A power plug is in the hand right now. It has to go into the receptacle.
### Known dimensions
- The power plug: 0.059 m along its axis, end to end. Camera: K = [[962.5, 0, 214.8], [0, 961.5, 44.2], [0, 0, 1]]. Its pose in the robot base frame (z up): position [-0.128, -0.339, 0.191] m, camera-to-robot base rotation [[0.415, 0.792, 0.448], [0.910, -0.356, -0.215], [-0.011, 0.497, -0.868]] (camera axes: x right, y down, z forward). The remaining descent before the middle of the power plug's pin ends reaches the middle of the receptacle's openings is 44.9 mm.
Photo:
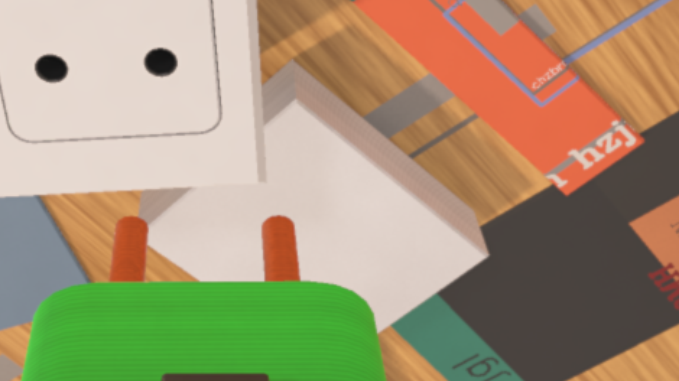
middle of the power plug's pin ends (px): [204, 225]
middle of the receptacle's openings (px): [105, 65]
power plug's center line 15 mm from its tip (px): [204, 314]
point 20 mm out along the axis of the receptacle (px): [91, 132]
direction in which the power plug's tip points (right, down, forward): [-0.01, -0.54, 0.84]
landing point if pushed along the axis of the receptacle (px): [210, 52]
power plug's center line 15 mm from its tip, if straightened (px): [202, 309]
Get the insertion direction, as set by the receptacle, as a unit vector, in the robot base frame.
[0.00, 0.00, -1.00]
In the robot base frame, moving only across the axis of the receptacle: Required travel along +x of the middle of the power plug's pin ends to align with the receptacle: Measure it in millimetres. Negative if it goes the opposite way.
-5
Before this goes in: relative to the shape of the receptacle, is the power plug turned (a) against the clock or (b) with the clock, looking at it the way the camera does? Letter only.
b
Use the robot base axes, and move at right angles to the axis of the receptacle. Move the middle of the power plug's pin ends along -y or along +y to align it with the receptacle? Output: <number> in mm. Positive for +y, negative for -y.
-18
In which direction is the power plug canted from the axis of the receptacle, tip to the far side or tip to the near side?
near side
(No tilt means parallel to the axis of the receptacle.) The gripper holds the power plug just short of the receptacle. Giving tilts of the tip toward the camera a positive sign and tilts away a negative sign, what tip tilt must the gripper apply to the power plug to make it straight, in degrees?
-3°
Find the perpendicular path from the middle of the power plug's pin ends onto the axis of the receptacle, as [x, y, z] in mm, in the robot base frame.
[-4.9, -17.5, 0.0]
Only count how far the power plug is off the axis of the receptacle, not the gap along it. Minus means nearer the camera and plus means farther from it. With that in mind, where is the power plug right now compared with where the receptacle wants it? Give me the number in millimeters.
-5 mm
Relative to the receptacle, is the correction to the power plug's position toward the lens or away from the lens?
Away from the lens
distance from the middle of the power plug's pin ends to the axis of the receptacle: 18 mm
